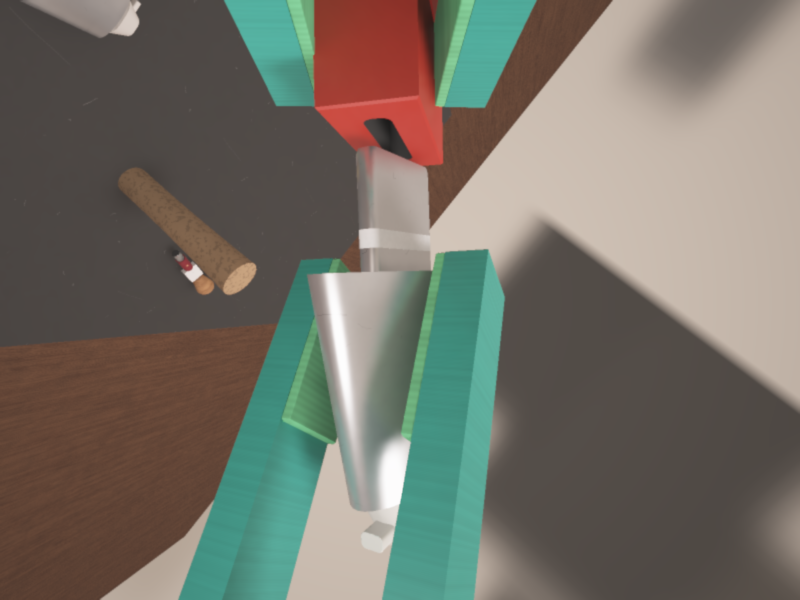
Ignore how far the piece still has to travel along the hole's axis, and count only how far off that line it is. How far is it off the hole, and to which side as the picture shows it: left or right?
0.8 mm to the right

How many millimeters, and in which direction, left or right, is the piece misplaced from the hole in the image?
0.8 mm, right

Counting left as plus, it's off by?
-0.8 mm

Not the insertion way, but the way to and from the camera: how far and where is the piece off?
5.9 mm too far from the camera

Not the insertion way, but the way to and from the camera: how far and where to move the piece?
5.9 mm closer to the camera

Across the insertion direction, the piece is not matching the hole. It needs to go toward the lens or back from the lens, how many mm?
Toward the lens, 5.9 mm.
